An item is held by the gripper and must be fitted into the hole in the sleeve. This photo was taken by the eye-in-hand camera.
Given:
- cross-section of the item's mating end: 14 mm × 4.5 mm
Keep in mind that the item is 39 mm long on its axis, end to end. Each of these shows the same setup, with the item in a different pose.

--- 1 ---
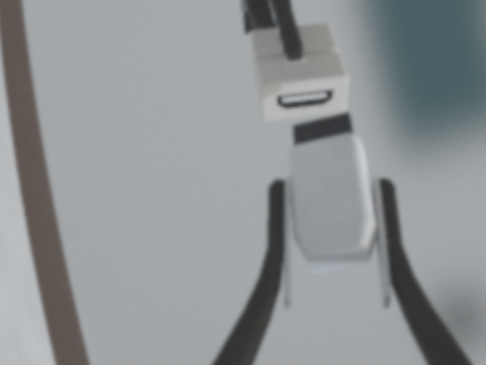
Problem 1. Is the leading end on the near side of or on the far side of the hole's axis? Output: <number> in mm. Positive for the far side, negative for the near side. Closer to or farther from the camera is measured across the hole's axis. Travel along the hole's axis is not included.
-1.8

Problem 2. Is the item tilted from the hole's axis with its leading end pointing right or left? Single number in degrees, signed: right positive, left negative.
7

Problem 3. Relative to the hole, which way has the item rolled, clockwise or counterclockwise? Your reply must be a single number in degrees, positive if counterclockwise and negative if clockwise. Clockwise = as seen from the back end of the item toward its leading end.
16
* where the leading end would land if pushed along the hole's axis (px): (313, 92)
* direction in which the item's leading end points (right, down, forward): [-0.06, -0.64, 0.76]

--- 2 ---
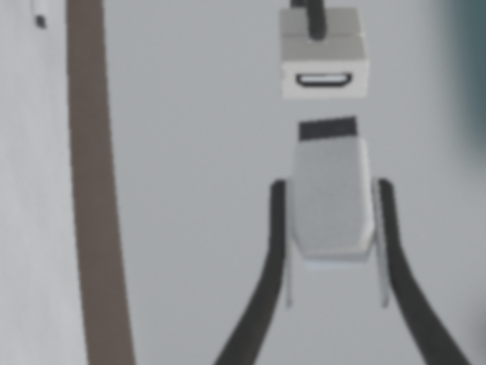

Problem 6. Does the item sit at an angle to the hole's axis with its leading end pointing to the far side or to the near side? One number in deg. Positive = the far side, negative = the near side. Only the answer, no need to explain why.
0

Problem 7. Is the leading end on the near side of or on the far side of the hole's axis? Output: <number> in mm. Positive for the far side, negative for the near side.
1.6

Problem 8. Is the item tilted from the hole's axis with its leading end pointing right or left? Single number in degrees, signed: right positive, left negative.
1

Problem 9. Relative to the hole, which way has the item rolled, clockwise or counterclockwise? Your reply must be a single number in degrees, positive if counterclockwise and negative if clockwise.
8
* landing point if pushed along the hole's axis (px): (324, 85)
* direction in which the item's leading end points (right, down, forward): [-0.01, -0.63, 0.77]

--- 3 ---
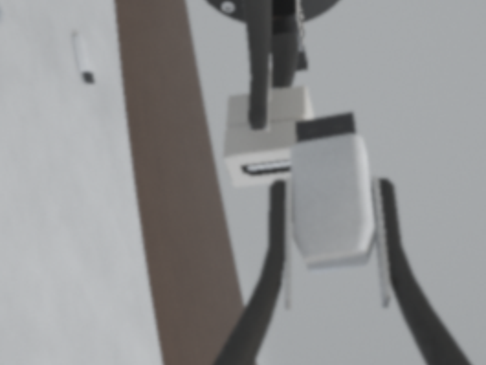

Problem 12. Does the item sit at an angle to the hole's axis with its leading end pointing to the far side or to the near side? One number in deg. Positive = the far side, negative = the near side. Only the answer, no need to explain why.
-2

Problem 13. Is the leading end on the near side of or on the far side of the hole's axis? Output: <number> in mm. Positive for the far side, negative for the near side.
-17.0

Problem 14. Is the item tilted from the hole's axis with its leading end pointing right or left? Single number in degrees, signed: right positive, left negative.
-1

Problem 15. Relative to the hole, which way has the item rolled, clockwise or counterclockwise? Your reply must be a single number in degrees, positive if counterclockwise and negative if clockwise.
3
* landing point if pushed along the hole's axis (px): (325, 121)
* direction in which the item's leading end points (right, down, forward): [-0.03, -0.67, 0.74]

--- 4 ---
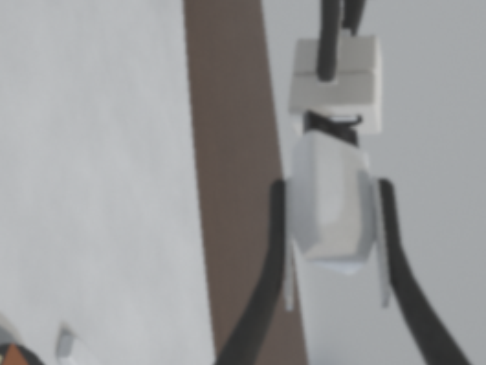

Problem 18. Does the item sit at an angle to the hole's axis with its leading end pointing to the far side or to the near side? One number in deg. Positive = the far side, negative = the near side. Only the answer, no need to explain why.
10

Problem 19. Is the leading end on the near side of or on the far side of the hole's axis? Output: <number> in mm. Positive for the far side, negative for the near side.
-5.6

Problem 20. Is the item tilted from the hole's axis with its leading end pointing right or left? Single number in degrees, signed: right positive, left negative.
-6

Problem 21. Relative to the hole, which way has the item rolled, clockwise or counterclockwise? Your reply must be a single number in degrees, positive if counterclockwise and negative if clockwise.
-41
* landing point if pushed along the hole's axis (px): (329, 108)
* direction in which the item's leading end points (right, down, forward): [-0.01, -0.63, 0.77]

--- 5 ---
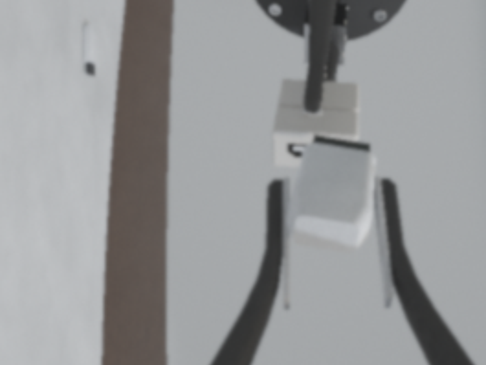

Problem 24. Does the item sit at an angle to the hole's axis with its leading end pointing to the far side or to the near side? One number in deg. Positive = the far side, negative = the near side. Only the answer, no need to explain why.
15

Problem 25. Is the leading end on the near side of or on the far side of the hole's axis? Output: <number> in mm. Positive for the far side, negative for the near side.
-8.8

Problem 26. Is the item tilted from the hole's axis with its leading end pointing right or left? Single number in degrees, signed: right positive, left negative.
3

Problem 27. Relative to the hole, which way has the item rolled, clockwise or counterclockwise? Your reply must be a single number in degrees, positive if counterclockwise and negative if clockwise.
-5
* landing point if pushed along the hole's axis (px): (342, 128)
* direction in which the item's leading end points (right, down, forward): [0.13, -0.32, 0.94]

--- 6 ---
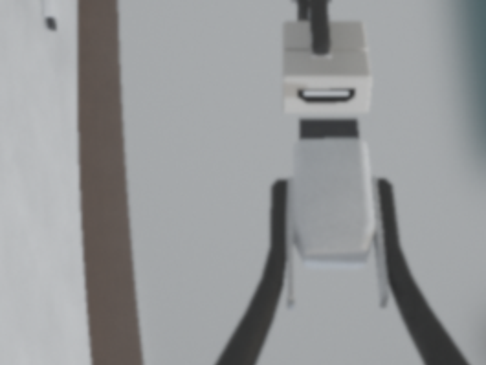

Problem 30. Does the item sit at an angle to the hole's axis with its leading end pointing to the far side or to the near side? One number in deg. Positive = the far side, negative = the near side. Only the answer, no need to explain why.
0

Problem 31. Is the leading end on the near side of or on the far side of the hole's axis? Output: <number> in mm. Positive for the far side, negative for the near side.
0.0

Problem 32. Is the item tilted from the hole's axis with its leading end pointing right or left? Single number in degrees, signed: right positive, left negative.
0

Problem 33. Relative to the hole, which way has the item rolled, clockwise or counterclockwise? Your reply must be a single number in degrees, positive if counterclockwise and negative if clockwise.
0
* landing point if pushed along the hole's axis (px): (326, 95)
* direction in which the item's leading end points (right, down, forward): [-0.01, -0.63, 0.77]

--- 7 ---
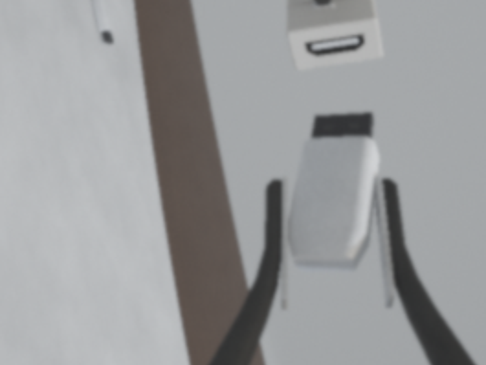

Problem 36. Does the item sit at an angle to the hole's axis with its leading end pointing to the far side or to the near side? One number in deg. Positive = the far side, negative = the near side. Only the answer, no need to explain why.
-5

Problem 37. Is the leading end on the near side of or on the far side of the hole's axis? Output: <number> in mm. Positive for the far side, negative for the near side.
10.6

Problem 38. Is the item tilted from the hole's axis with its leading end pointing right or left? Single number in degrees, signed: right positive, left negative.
10

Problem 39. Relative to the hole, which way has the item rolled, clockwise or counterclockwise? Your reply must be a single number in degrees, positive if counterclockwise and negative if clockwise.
4
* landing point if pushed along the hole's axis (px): (341, 77)
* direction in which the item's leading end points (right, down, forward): [0.15, -0.71, 0.68]

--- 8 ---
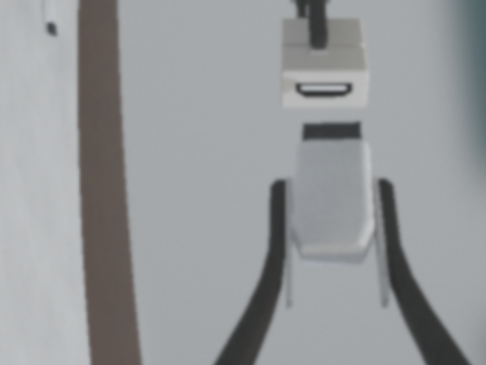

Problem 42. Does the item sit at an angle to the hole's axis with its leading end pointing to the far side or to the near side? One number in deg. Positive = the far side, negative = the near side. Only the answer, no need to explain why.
3

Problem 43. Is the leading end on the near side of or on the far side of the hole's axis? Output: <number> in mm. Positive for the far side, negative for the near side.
1.1

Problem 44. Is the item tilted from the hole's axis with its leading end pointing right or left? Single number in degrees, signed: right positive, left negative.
2

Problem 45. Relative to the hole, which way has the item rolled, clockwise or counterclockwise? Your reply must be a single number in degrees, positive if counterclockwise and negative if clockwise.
4
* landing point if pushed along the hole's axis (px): (329, 93)
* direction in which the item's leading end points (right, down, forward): [0.03, -0.58, 0.82]
